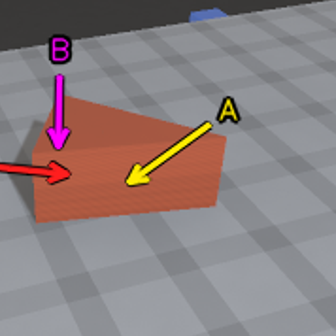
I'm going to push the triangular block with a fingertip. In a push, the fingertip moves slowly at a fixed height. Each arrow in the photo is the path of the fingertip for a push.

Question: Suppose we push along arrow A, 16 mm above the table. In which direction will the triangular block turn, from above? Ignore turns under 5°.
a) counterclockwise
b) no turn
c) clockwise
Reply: c
